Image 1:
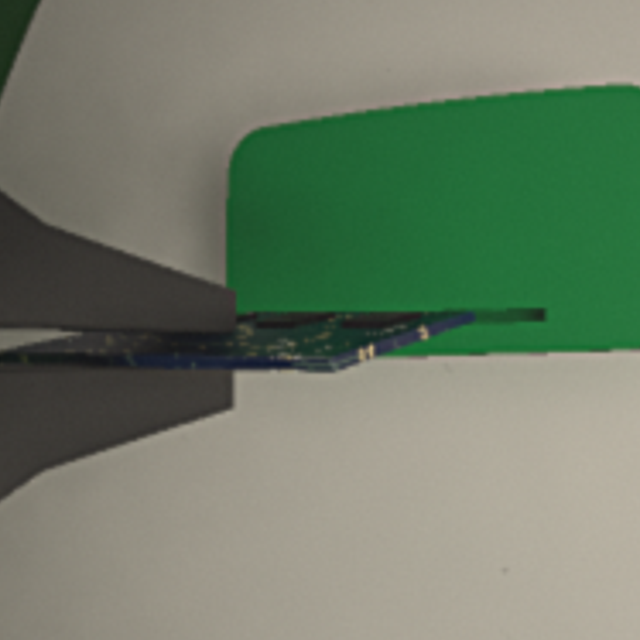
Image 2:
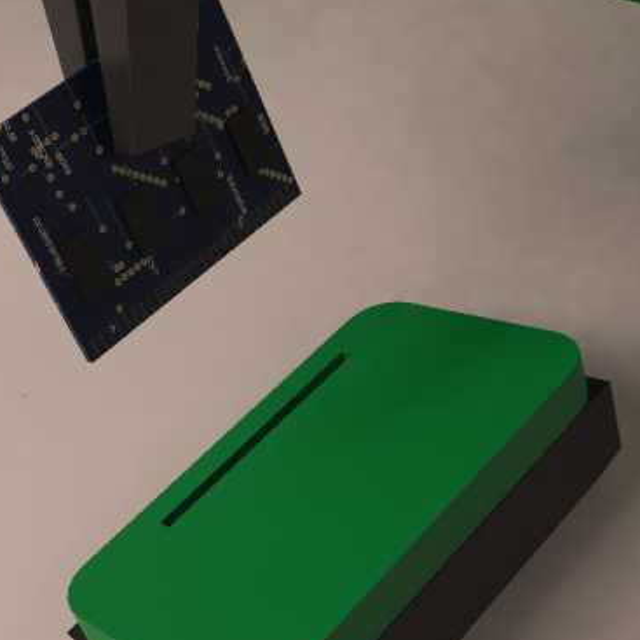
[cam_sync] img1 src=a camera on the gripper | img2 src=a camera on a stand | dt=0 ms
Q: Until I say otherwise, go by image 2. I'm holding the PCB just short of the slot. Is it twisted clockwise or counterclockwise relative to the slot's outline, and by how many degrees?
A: Clockwise, 2 degrees.

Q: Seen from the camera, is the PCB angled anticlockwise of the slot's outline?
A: No

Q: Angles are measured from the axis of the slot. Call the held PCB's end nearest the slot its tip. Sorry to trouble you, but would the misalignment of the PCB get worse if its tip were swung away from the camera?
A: No

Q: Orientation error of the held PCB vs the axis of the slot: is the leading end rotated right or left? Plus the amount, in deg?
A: 4° right

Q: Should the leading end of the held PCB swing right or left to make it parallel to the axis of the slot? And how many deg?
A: 4° left

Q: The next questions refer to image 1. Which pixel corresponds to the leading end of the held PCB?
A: [313, 316]

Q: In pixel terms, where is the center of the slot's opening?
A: [411, 319]

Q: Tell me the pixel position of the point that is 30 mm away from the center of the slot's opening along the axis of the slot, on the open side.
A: [342, 318]

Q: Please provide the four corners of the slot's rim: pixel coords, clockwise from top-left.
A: [295, 318], [545, 307], [545, 321], [295, 331]

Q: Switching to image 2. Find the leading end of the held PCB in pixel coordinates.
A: [199, 275]

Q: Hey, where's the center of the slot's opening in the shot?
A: [260, 434]

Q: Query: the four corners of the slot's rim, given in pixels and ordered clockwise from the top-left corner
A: [159, 522], [342, 351], [352, 354], [169, 527]

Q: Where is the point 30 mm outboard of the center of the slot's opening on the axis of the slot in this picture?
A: [214, 317]

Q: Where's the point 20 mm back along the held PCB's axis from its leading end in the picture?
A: [155, 183]

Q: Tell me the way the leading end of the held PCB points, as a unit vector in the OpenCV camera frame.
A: [0.45, 0.80, 0.40]

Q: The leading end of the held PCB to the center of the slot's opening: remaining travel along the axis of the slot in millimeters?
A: 40 mm

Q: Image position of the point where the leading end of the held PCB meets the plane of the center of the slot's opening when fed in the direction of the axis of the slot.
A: [261, 434]

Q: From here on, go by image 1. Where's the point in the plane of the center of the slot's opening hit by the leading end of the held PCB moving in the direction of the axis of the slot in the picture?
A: [411, 318]

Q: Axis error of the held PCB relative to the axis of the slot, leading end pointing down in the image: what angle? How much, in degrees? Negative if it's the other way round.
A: -7

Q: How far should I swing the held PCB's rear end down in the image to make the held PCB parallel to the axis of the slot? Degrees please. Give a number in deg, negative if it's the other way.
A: -7
